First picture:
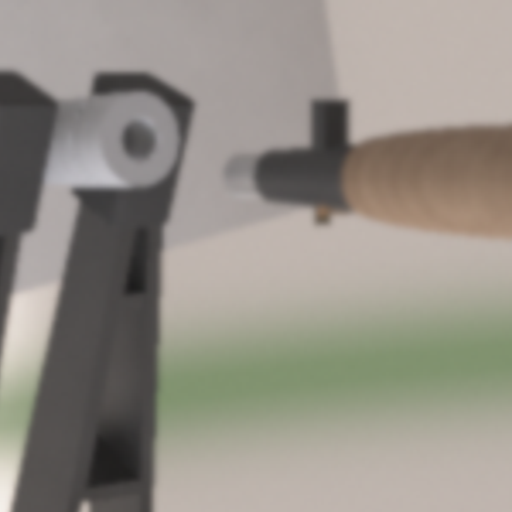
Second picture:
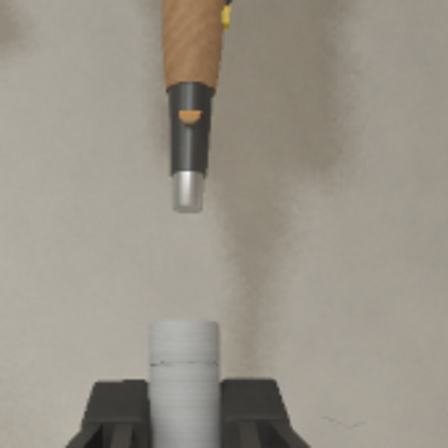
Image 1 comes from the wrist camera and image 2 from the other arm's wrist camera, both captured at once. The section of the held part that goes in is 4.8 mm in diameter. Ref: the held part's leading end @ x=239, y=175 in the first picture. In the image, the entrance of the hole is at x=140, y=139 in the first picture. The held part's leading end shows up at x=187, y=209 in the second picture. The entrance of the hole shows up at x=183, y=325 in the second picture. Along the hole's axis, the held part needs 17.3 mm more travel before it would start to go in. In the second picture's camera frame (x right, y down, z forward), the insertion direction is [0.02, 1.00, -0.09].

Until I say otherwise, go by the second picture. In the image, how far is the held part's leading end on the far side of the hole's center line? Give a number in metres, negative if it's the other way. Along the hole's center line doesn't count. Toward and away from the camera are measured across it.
-0.0042
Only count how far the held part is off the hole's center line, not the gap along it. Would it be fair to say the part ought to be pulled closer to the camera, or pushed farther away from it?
pushed
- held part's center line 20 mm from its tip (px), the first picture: x=382, y=178
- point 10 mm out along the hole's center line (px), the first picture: x=191, y=137
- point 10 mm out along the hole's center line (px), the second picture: x=182, y=262
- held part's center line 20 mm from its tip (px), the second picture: x=191, y=84
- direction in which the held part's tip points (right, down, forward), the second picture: [-0.03, 1.00, -0.08]
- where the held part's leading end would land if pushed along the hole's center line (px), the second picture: x=189, y=320
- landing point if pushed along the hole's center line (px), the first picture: x=146, y=174
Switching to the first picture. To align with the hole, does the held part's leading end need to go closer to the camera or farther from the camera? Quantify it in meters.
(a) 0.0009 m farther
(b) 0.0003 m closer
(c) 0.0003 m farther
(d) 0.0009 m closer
d
